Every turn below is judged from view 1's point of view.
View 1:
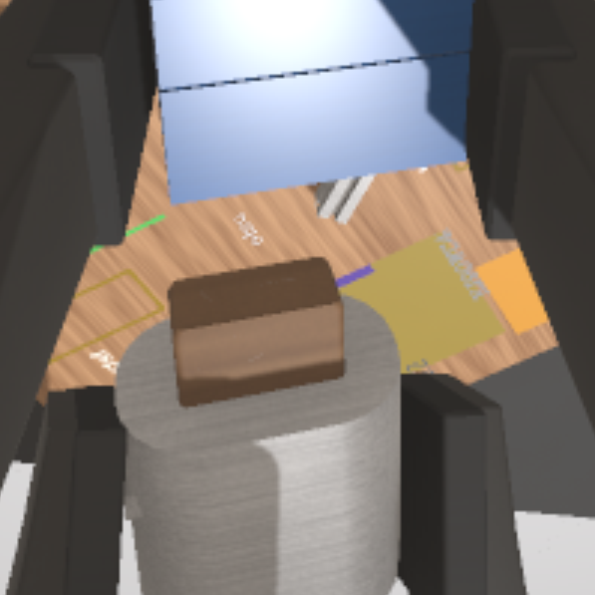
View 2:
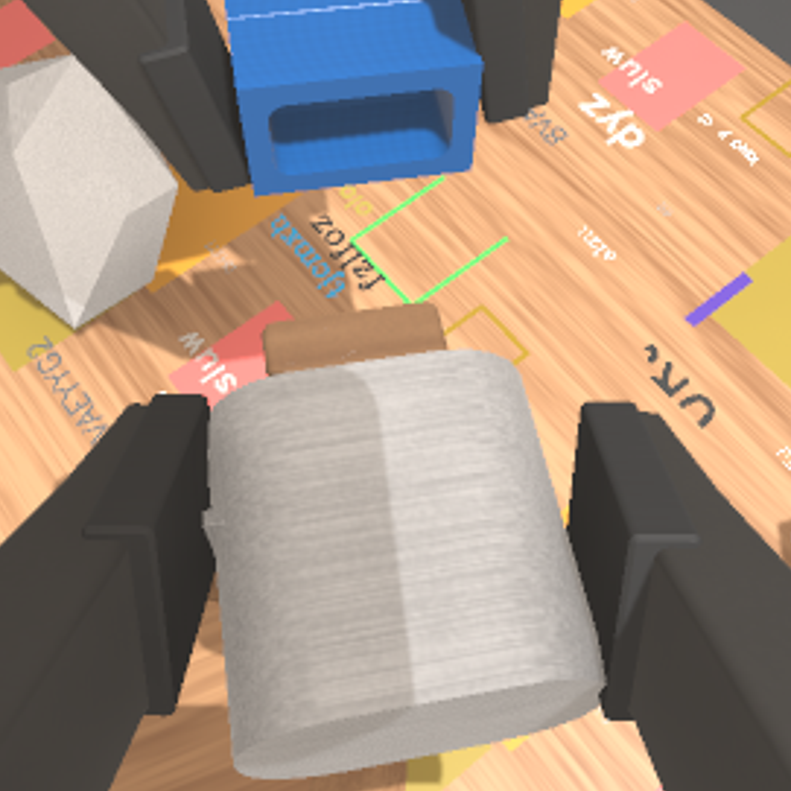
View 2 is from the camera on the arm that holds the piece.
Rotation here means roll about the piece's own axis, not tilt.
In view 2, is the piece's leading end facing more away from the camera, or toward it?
Away
